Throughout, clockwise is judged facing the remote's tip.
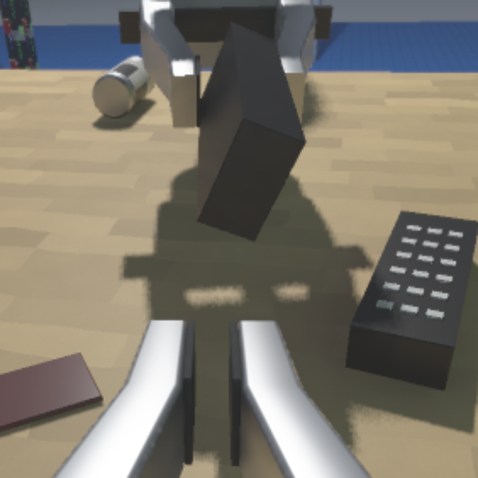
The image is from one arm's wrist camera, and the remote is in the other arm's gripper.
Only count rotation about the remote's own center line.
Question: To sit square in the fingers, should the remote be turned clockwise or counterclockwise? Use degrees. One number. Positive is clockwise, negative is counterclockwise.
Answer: -21.7

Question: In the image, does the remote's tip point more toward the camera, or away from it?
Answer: toward

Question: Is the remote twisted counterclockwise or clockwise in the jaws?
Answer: clockwise
